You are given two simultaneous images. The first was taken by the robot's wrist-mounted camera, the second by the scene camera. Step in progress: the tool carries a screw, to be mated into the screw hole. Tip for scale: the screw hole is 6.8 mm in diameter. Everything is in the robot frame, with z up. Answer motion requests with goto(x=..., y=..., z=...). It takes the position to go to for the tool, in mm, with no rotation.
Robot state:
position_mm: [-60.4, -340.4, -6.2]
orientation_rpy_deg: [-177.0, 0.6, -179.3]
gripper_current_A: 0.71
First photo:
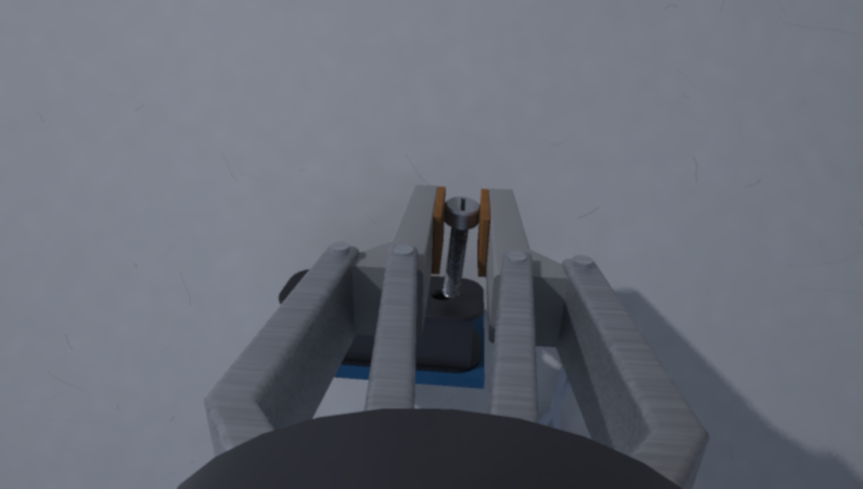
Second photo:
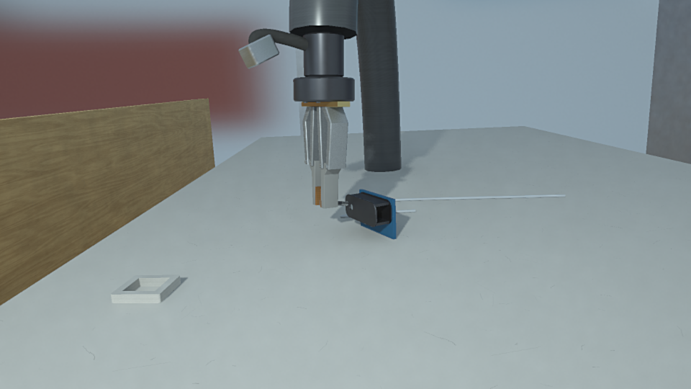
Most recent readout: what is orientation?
[-177.0, 0.6, -179.3]
